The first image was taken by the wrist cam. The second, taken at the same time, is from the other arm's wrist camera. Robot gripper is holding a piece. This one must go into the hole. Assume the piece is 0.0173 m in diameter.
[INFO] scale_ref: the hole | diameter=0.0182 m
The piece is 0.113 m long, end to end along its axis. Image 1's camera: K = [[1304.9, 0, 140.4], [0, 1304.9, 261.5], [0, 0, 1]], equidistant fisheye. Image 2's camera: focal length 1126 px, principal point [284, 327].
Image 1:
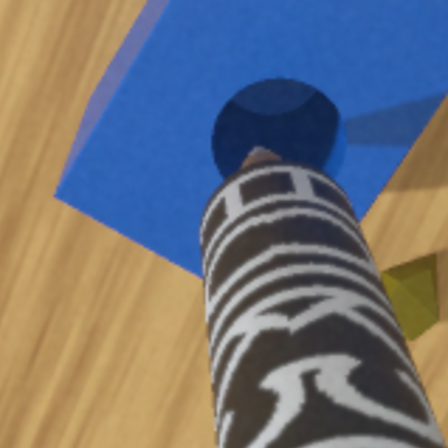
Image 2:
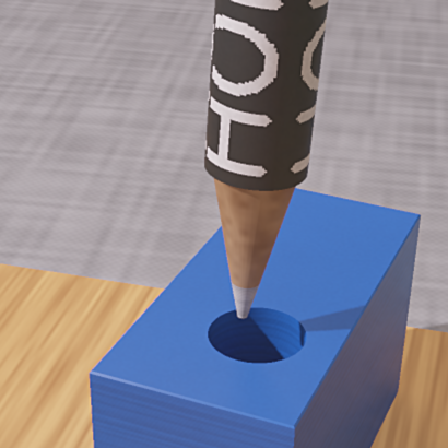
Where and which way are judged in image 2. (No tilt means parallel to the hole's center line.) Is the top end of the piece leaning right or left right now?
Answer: Right
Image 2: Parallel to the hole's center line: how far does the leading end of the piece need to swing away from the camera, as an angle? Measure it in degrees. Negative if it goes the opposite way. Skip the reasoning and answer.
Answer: 1
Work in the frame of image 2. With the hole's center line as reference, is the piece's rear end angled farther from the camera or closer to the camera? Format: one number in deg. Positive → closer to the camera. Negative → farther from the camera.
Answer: -1
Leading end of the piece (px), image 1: [258, 152]
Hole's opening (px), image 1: [279, 143]
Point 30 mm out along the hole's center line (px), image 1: [288, 227]
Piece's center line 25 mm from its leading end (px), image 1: [275, 220]
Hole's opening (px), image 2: [257, 334]
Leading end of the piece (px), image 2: [242, 315]
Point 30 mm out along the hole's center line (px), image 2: [263, 187]
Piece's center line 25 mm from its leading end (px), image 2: [254, 190]
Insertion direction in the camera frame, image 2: [-0.05, 0.83, 0.56]
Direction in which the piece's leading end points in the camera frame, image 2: [-0.10, 0.84, 0.54]
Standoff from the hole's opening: 4.2 mm
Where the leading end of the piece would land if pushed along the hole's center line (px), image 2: [241, 335]
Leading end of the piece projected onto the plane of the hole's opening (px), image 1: [258, 142]
